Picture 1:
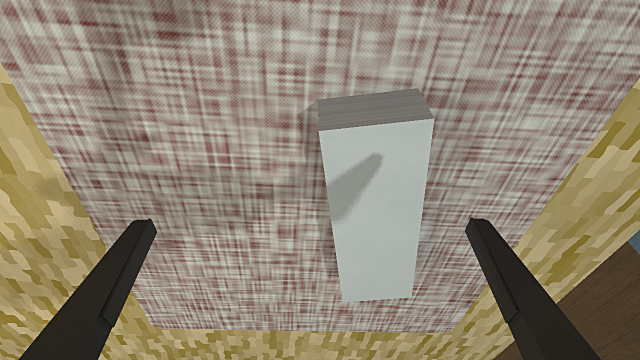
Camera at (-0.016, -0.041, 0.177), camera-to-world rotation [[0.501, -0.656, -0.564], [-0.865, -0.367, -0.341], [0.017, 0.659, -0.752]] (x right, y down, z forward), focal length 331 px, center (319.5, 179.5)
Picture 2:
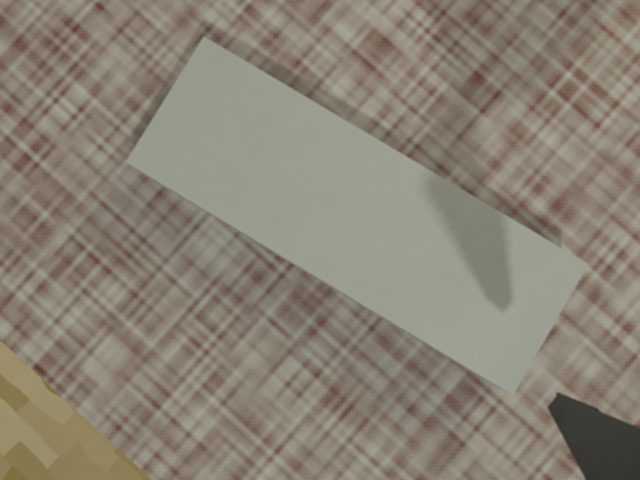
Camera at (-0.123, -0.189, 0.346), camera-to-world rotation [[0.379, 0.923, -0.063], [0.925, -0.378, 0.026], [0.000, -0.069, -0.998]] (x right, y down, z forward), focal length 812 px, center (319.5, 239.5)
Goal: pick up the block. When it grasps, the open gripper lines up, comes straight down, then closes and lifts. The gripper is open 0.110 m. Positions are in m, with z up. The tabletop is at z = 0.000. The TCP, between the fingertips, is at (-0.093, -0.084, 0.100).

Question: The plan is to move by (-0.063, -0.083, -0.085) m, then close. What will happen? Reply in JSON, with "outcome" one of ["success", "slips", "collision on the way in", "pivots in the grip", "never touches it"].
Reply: {"outcome": "success"}
